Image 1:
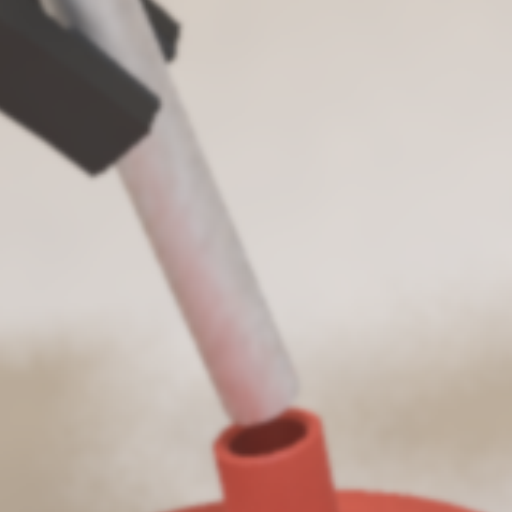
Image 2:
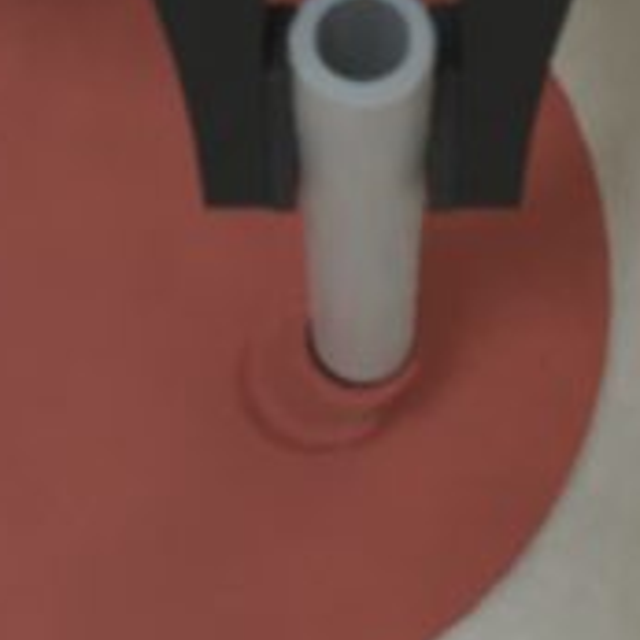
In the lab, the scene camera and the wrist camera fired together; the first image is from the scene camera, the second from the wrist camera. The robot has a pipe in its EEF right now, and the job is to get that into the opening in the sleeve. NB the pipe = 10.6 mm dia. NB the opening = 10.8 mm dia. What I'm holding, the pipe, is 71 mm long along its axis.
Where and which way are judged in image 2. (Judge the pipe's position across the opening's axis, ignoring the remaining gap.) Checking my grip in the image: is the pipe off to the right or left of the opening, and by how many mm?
Left, 0.6 mm
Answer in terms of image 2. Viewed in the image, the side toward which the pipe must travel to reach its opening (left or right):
Right
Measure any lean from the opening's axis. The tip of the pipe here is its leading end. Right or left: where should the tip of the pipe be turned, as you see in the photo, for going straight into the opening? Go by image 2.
left
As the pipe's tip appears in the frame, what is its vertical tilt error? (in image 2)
Tip tilted down
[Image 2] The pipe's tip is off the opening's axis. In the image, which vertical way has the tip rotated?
Down
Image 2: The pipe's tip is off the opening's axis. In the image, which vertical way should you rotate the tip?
Up
